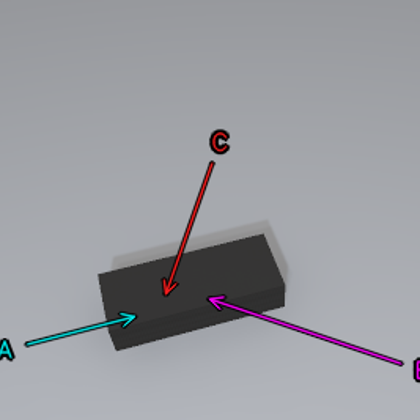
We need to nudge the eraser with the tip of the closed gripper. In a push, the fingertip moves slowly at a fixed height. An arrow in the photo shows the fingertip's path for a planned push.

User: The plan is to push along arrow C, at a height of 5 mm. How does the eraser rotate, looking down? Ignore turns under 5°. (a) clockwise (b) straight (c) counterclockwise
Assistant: c
